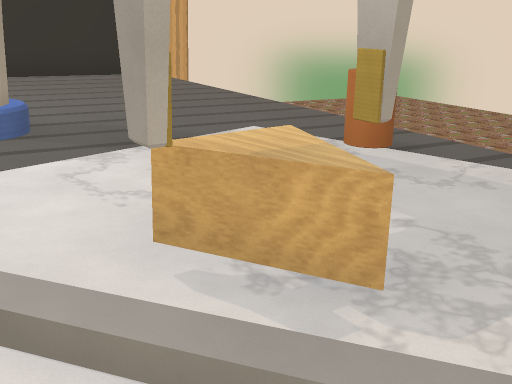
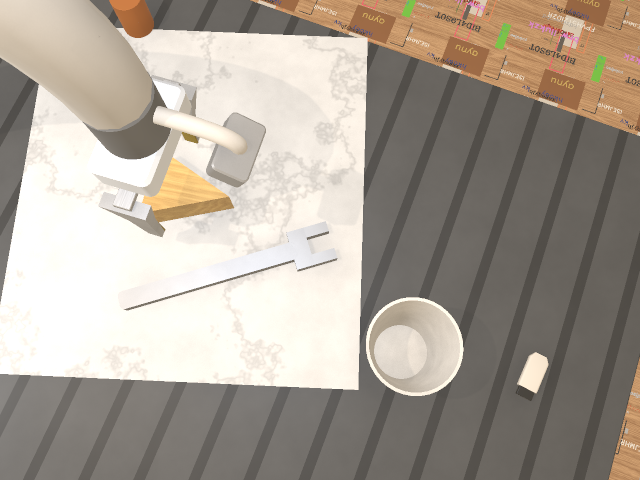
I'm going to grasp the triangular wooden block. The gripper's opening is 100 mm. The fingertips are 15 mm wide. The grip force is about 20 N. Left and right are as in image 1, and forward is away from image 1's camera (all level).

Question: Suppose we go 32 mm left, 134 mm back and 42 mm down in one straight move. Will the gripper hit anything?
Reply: Yes.
